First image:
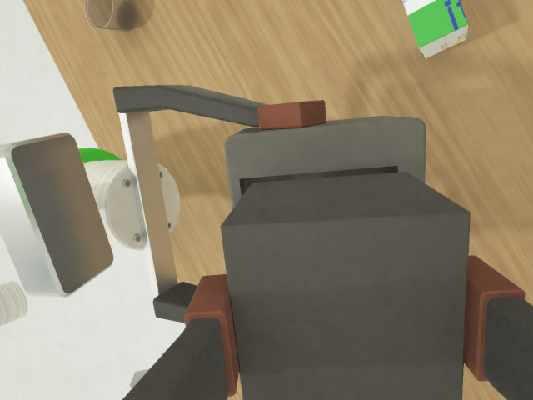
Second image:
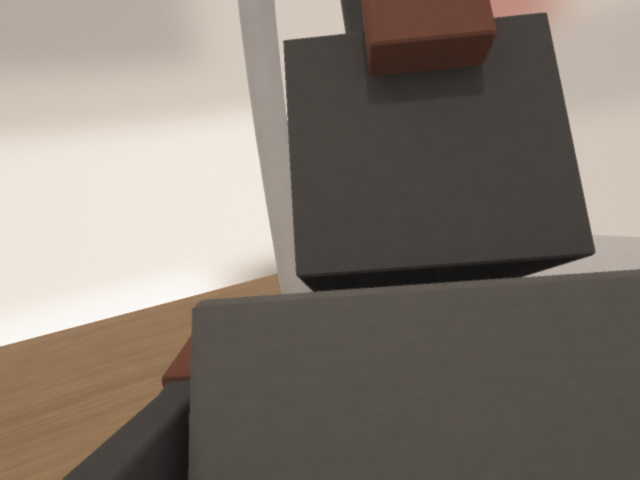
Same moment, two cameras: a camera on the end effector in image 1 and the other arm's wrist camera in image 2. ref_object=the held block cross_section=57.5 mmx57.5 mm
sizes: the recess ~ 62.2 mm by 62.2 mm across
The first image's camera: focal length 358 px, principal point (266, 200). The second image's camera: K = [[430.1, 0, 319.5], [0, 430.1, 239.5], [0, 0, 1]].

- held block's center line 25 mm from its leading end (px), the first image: (335, 277)
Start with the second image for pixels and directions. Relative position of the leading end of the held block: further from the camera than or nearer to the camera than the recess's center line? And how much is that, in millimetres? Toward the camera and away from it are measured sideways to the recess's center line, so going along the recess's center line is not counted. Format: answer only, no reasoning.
2.8 mm further
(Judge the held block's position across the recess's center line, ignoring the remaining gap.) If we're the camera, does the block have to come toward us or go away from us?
toward us
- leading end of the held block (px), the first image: (330, 248)
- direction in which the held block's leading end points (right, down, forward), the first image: [0.11, -0.25, 0.96]
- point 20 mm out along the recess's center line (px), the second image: (420, 227)
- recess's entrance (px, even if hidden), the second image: (429, 304)
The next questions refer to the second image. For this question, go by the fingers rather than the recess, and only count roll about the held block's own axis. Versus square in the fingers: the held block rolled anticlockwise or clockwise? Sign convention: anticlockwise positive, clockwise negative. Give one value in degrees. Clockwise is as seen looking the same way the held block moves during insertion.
0.0
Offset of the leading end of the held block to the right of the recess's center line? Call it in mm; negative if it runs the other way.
-1.7
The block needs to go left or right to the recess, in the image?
Right
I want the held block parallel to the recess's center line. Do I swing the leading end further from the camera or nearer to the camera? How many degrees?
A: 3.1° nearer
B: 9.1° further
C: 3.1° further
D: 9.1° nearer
A
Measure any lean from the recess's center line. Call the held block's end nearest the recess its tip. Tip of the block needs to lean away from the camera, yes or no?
No
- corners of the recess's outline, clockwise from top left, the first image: (239, 178), (398, 165), (398, 309), (254, 317)
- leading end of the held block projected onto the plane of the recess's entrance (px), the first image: (329, 243)
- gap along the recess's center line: 6.0 mm
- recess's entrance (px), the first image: (321, 246)
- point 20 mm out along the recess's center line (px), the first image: (327, 266)
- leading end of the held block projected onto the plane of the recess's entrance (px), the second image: (423, 305)
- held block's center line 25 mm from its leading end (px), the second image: (409, 190)
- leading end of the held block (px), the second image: (420, 282)
